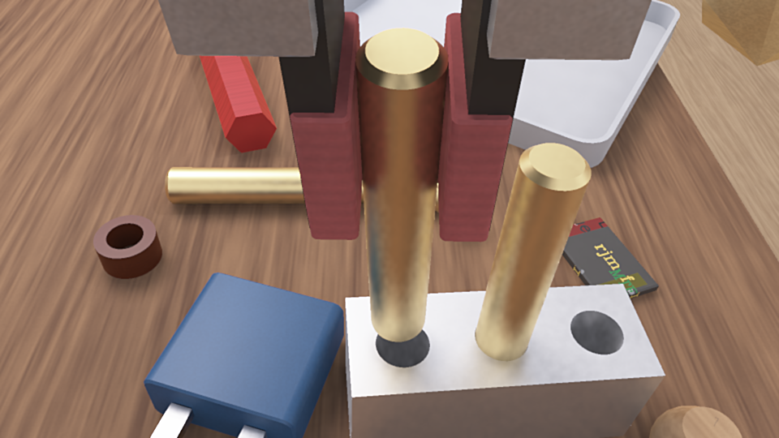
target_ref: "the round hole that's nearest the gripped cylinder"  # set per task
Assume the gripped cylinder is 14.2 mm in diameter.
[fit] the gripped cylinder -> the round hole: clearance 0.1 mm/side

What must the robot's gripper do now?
Swing the gripped cylinder's upper end 2° right and 8° farther from the camera, pivoting on its bottom. Move the gripped cylinder 2 mm right and 3 mm closer to the camera. Then push it straight in.
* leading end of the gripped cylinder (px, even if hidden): [398, 319]
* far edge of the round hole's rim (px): [405, 321]
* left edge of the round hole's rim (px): [375, 340]
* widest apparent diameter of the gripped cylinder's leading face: 42 px
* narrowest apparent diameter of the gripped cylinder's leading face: 38 px
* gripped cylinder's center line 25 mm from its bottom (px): [398, 267]
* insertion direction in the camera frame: [-0.05, 0.70, 0.71]
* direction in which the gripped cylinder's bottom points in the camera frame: [0.00, 0.60, 0.80]
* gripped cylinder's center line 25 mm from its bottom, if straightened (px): [404, 256]
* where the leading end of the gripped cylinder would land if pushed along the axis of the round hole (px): [396, 331]
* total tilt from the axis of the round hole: 8°
